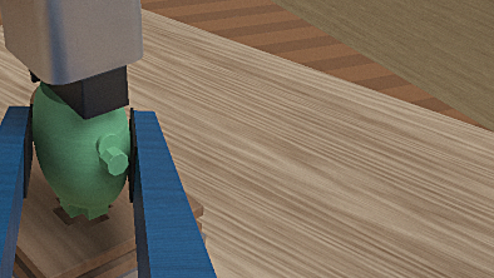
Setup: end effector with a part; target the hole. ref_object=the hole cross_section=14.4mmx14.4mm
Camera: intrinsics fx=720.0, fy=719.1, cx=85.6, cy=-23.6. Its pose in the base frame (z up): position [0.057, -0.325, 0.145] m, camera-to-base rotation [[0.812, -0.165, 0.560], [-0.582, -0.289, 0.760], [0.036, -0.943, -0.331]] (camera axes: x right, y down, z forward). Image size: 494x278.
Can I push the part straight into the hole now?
No. Tilt the part's top 7° right, pivoting on its lower end. Turn it 8° counterclockwise, as seen from its top. Shift the part 1 mm left and 6 mm farther from the camera. Then push it straight in.
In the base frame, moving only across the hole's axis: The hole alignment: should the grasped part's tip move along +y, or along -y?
+y
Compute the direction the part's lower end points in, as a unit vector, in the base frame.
[0.10, -0.07, -0.99]
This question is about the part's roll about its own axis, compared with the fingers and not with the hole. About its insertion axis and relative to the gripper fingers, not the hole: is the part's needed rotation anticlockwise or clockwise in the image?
clockwise
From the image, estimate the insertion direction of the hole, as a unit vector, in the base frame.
[0.00, 0.00, -1.00]
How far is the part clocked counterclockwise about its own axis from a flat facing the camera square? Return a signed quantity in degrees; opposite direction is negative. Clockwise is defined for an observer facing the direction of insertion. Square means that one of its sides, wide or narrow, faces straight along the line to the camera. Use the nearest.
25
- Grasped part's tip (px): (87, 204)
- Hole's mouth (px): (82, 207)
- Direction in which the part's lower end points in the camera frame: [0.08, 0.94, 0.33]
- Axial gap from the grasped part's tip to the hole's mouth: 6 mm
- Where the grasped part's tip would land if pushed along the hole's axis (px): (86, 222)
